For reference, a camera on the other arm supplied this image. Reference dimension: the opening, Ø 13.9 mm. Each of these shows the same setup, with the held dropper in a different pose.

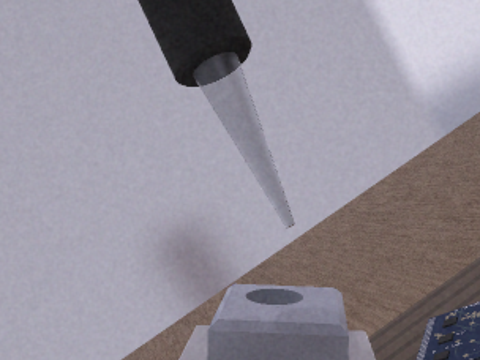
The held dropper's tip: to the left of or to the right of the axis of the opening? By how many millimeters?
3.3 mm right
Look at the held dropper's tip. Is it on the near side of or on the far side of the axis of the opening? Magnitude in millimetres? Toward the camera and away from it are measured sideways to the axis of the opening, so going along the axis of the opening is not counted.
5.1 mm to the near side
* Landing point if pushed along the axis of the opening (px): [287, 302]

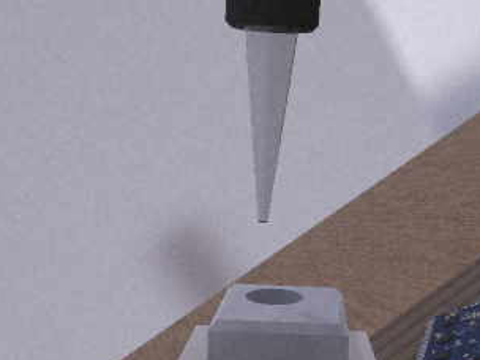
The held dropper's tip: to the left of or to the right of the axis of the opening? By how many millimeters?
3.2 mm left
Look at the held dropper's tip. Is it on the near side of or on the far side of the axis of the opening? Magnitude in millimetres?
4.8 mm to the near side
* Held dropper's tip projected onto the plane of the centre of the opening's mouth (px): [260, 301]

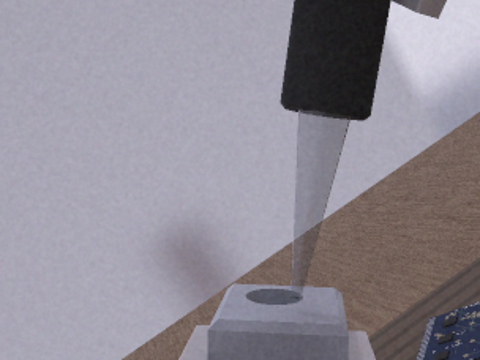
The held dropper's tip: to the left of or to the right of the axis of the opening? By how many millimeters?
5.0 mm right
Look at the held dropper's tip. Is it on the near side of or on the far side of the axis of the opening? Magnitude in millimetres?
10.5 mm to the near side
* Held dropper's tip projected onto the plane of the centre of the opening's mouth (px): [295, 310]

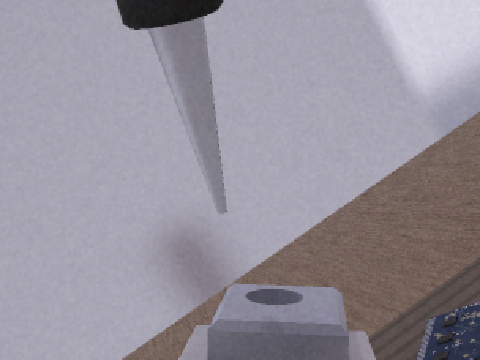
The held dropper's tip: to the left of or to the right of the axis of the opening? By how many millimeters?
12.2 mm left
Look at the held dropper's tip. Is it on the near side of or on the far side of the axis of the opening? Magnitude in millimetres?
6.1 mm to the near side
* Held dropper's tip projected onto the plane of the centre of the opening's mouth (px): [222, 303]

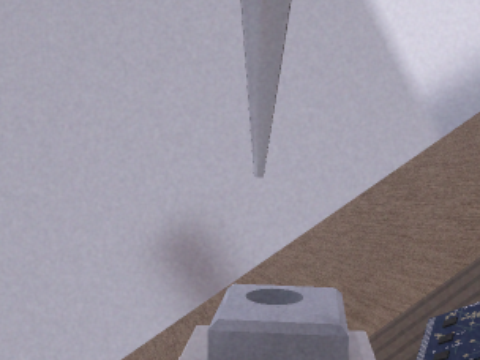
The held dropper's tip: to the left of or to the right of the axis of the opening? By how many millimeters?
4.3 mm left
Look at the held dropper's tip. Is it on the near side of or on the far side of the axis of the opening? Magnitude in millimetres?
1.0 mm to the near side
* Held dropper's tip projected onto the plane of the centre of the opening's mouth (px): [256, 297]

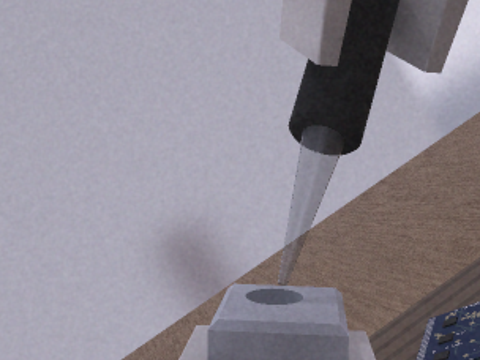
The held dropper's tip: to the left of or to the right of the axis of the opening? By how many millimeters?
1.7 mm right
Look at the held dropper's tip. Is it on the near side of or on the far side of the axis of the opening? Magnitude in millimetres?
2.0 mm to the near side
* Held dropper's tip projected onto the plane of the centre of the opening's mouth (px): [281, 299]

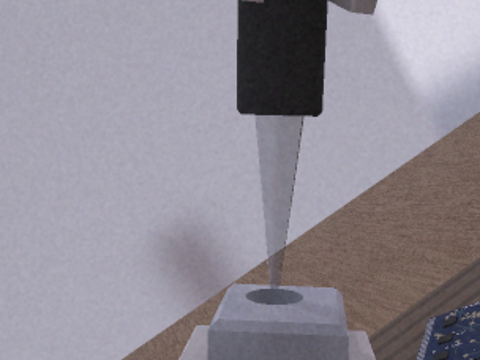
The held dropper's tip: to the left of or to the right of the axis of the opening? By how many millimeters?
0.0 mm
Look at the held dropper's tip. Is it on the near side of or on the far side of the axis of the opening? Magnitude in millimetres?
0.0 mm
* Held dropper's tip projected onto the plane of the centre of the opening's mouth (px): [274, 296]

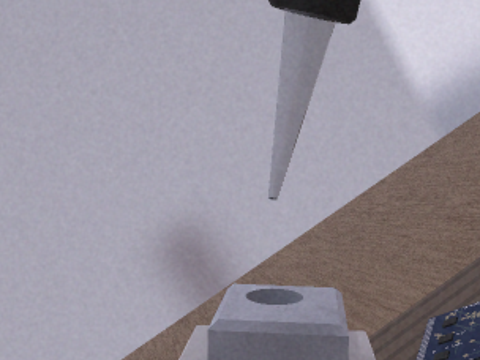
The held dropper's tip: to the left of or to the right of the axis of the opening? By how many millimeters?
1.1 mm left
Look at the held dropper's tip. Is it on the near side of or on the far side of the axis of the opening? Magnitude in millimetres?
2.6 mm to the far side
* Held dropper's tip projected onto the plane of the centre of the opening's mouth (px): [270, 293]
